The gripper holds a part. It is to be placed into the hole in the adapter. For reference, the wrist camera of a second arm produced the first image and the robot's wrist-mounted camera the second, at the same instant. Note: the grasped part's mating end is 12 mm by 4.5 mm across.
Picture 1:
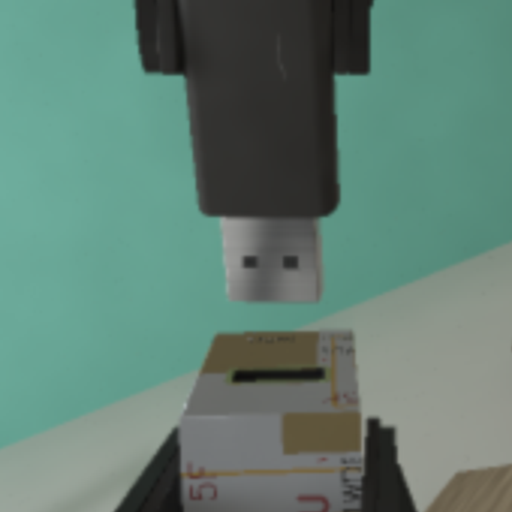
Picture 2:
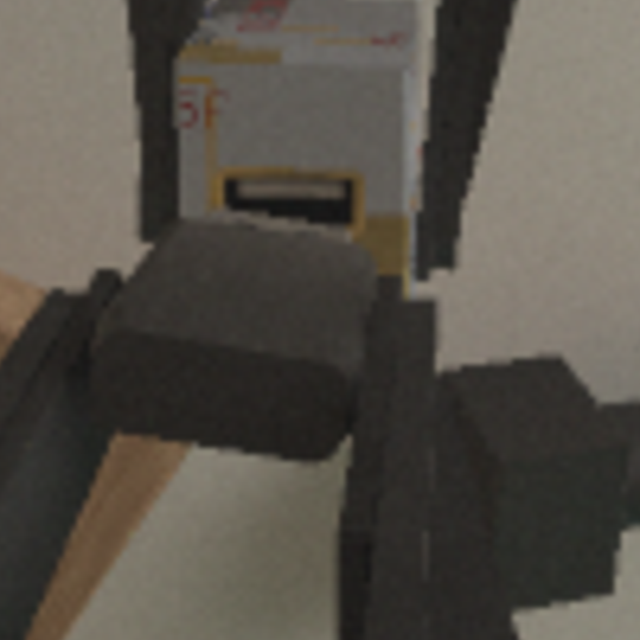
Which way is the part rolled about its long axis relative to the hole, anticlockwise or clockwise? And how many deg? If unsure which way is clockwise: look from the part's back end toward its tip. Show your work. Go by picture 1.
Across its tip, its midline runs from (232, 295) to (322, 296)
Matched to the hole, that would run from (230, 298) to (322, 293)
So it's rolled about 9° clockwise
So: clockwise, 9°
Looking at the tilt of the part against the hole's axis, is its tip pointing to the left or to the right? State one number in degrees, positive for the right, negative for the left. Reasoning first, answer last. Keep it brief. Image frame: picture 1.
Tip at (276, 295)
30 mm back along its center line: (259, 65)
If it were straight, that would be at (271, 62)
The difference has a component of 11.2 px to the left
At about 8.31 px/mm, that's 11.2 / 8.31 = 1.3 mm
Its back end leans asin(1.3 / 30) = 2° that way, so its tip points to the right
So: 2
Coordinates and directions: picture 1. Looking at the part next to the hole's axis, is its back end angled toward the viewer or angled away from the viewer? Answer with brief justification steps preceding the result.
If it were straight, the part would be seen about 75° from end-on
It's seen about 66° from end-on
Its back end leans 75 - 66 = 9° toward the viewer, so its tip points away from the viewer
So: toward
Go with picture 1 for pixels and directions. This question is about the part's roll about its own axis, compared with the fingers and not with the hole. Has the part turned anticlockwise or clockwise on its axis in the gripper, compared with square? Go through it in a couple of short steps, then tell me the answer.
Across its tip, its midline runs from (232, 295) to (322, 296)
Square in the fingers, that would run from (230, 298) to (322, 293)
So it's rolled about 9° clockwise
So: clockwise
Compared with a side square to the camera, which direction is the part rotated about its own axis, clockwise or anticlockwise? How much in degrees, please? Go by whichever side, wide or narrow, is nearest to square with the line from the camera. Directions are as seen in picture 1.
clockwise, 13°
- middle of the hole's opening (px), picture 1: (278, 375)
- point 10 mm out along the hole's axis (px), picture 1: (277, 302)
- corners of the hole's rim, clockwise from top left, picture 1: (234, 370), (325, 367), (325, 380), (230, 382)
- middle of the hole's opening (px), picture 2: (290, 201)
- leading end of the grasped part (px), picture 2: (277, 242)
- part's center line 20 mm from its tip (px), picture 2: (257, 293)
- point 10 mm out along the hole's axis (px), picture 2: (278, 239)
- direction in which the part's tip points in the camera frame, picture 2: [-0.02, -0.02, 1.00]
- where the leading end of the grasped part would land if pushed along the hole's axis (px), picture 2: (290, 201)
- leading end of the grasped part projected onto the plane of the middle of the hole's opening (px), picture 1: (278, 375)
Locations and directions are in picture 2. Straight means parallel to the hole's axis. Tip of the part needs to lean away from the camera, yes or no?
No
